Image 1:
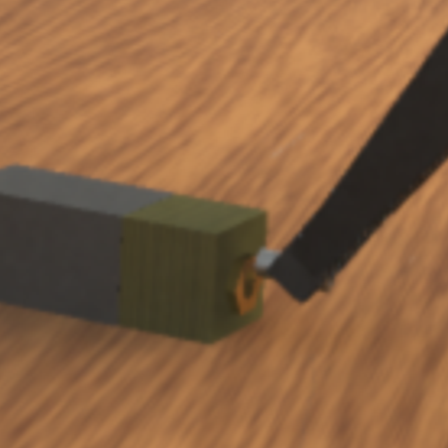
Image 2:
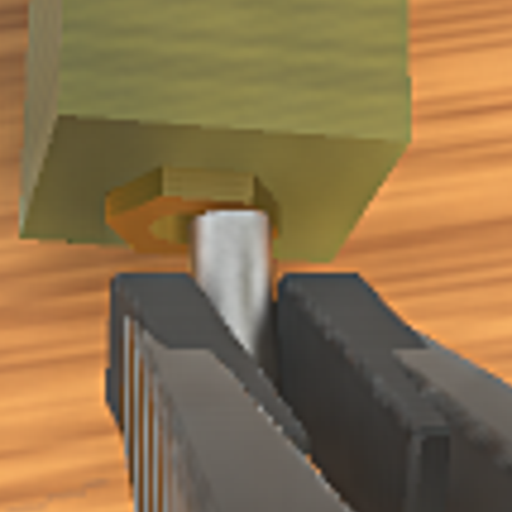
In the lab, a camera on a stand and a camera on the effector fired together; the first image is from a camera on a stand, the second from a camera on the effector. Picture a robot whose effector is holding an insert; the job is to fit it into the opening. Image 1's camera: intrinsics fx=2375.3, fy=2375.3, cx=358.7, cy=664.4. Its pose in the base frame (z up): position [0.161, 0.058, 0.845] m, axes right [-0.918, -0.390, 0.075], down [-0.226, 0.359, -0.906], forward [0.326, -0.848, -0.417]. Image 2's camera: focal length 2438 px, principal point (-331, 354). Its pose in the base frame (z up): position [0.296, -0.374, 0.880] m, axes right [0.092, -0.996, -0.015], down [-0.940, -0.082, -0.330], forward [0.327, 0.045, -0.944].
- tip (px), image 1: (260, 262)
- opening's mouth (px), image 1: (249, 285)
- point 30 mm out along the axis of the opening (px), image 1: (374, 309)
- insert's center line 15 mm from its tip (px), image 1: (324, 277)
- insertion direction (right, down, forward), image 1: [-0.92, -0.23, 0.33]
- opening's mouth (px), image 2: (192, 228)
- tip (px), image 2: (229, 223)
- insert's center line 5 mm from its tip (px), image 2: (233, 285)
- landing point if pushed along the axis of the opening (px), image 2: (229, 206)
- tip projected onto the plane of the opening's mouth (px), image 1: (254, 261)
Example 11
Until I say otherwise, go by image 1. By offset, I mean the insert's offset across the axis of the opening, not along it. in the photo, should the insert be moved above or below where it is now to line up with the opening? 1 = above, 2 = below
2
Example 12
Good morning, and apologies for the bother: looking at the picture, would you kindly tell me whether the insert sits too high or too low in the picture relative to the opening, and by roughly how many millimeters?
Too high, by 5.3 mm
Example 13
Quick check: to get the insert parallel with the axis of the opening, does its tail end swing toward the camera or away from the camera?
toward
